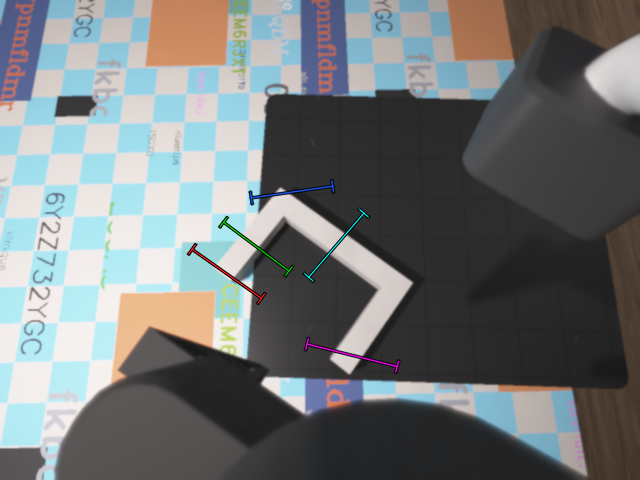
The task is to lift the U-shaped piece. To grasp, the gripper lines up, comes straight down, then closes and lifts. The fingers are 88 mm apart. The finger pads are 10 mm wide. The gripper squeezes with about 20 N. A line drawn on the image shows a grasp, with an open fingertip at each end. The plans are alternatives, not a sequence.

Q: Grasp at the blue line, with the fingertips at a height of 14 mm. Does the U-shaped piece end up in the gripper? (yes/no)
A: no

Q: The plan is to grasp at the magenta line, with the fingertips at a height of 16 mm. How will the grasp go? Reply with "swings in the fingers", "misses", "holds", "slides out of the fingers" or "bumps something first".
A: swings in the fingers
